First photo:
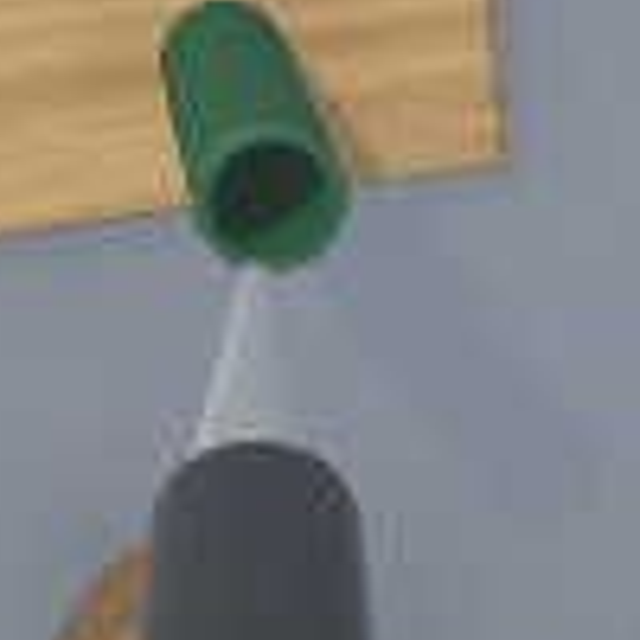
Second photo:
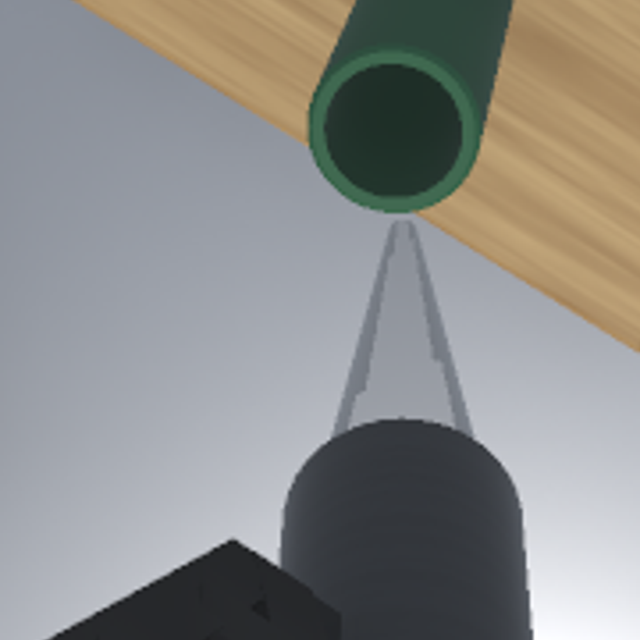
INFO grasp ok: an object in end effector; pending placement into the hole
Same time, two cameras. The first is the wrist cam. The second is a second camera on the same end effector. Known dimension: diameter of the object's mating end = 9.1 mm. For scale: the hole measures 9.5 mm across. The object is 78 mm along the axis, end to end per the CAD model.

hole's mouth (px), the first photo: [270, 201]
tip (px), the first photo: [256, 275]
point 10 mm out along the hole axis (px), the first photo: [285, 244]
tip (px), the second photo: [403, 232]
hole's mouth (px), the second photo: [393, 131]
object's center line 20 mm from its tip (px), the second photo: [402, 366]
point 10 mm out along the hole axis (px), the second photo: [377, 177]
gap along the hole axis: 15.9 mm
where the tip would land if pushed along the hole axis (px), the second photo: [425, 155]
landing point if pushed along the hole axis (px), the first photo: [235, 203]
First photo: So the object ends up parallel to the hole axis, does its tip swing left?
yes
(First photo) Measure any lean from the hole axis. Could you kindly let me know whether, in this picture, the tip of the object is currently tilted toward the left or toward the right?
The tip is tilted toward the right.
